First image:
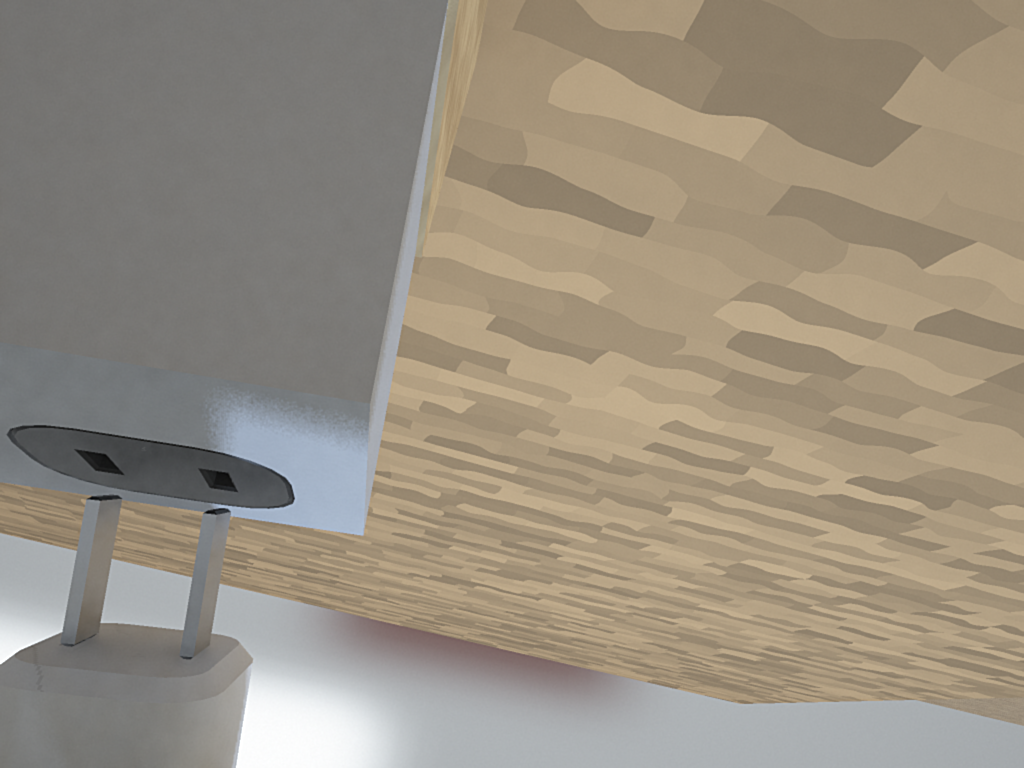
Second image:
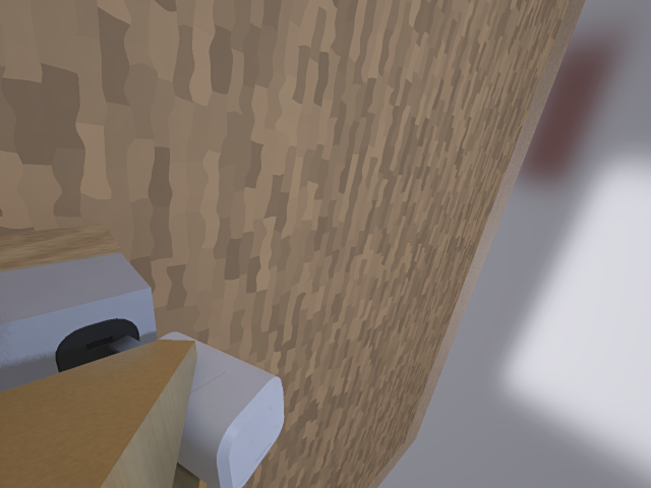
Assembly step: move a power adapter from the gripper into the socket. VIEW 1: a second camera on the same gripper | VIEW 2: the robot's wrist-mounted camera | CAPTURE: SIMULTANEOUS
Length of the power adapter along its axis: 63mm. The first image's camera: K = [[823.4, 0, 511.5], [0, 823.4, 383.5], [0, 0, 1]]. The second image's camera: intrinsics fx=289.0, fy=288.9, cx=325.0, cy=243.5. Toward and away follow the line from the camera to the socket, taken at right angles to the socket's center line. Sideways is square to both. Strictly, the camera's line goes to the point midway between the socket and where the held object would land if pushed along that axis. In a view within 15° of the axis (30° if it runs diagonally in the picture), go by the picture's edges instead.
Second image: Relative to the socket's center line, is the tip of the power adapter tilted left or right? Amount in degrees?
17° left
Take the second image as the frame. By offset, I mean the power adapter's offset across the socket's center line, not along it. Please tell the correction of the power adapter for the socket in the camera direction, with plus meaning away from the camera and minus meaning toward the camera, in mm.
-1 mm
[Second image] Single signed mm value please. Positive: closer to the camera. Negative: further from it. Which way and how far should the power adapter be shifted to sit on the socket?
1
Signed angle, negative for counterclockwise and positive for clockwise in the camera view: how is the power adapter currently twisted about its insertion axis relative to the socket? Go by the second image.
-3°
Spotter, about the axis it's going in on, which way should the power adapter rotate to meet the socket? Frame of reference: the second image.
Clockwise
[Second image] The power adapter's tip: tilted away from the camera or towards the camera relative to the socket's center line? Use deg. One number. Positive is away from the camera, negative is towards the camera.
-1
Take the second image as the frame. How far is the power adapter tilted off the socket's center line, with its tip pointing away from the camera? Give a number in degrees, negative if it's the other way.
-1
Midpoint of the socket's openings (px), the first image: [160, 471]
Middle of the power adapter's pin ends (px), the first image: [162, 502]
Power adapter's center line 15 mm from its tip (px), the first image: [139, 635]
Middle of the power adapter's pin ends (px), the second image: [121, 355]
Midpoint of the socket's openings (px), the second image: [103, 358]
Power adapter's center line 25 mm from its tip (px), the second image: [167, 381]
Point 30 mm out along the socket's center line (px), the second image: [125, 413]
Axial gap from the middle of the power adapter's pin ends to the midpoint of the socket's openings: 2 mm
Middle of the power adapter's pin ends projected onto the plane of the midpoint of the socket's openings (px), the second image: [120, 352]
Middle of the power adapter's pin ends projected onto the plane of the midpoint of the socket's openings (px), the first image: [167, 483]
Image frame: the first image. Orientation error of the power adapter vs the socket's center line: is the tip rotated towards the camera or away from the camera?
Towards
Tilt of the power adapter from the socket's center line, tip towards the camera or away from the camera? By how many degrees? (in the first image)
16° towards
